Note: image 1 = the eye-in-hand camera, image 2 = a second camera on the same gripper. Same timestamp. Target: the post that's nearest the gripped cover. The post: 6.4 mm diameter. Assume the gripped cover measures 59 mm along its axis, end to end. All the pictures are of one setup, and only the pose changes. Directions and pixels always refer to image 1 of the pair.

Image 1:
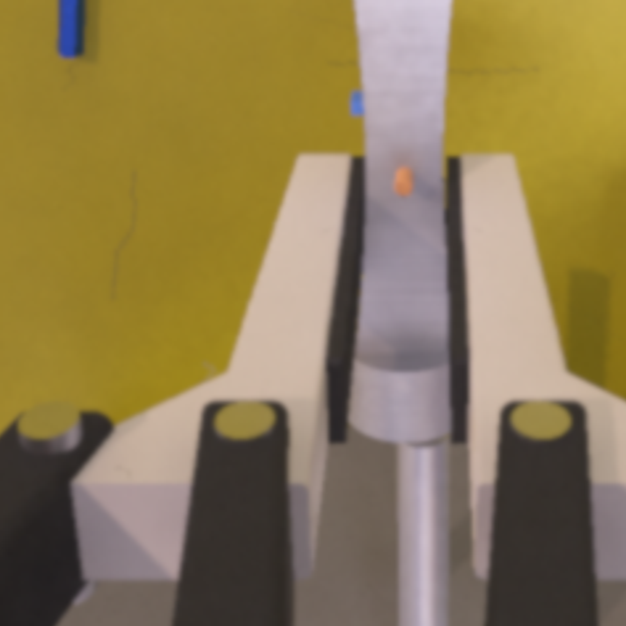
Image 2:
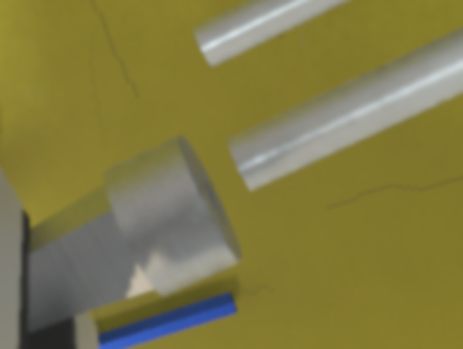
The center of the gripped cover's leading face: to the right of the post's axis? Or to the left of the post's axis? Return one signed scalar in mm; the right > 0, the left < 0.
-2.0
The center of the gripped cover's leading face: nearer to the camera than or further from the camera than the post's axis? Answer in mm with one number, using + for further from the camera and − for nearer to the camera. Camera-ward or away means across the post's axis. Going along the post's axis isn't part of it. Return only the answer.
-0.2
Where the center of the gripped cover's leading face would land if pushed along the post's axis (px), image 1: [406, 432]

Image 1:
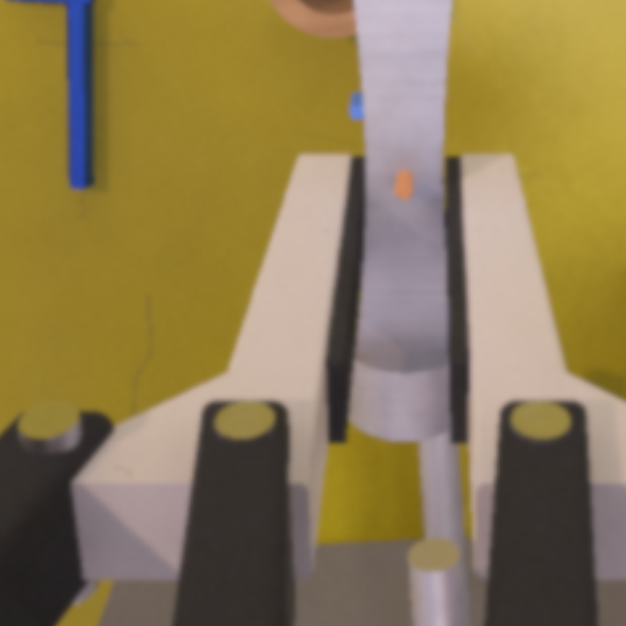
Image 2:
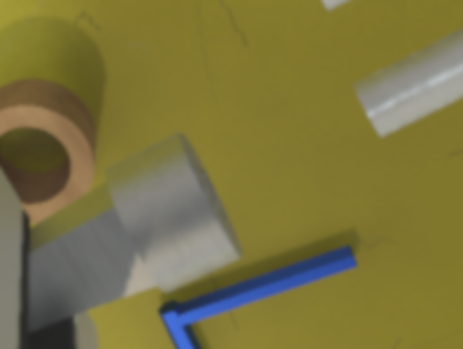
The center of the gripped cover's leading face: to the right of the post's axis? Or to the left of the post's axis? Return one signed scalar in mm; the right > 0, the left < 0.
-1.9
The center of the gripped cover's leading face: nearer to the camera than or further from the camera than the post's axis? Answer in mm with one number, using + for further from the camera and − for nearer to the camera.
3.4
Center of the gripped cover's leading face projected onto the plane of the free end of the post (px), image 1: [417, 538]

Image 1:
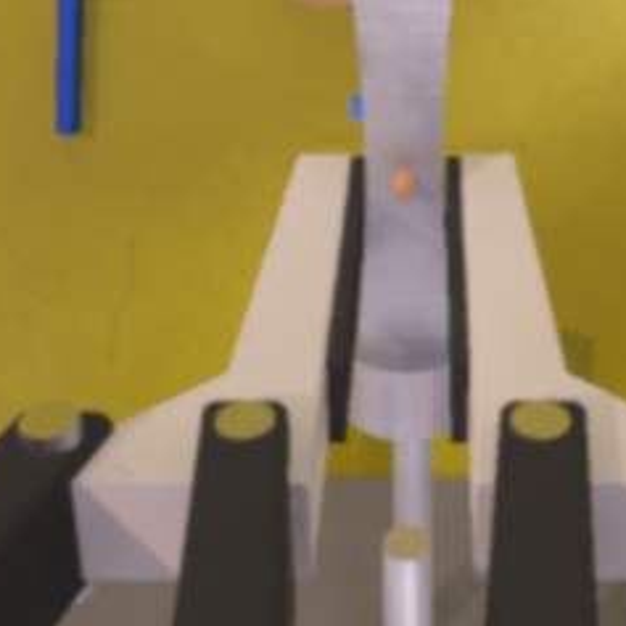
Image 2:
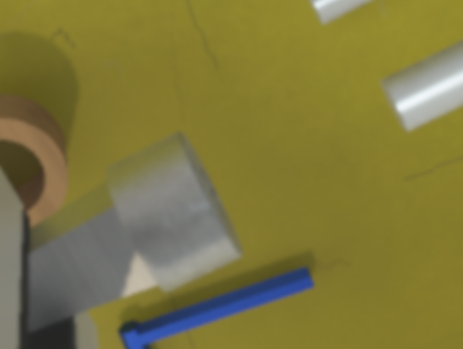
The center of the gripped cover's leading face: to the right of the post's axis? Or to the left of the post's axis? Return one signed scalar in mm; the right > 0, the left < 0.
0.2
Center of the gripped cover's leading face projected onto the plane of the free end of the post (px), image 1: [408, 543]

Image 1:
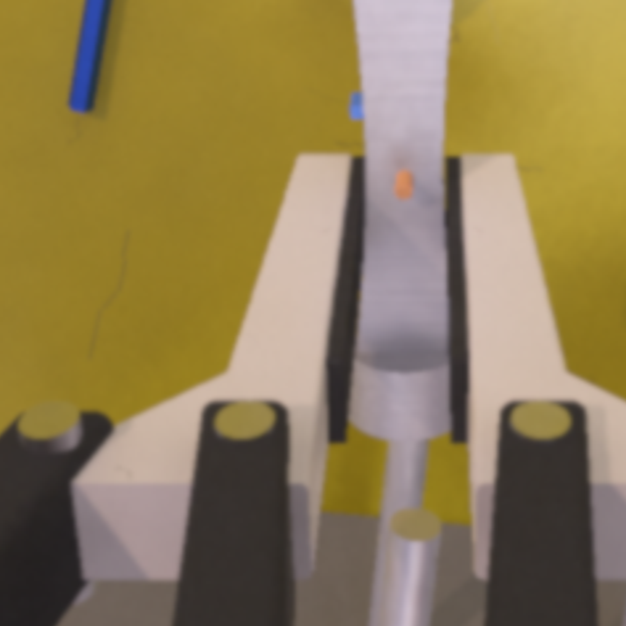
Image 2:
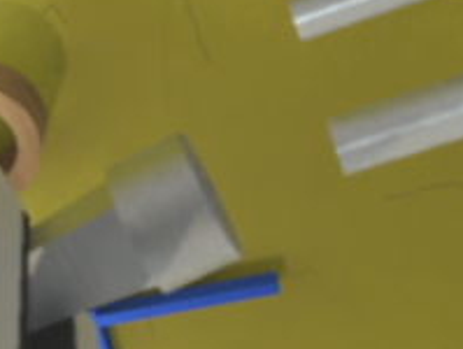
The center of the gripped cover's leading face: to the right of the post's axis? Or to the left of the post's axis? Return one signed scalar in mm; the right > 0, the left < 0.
-2.8
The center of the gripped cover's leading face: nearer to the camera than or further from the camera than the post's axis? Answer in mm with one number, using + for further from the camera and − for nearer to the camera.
3.6
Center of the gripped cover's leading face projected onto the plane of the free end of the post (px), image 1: [395, 503]
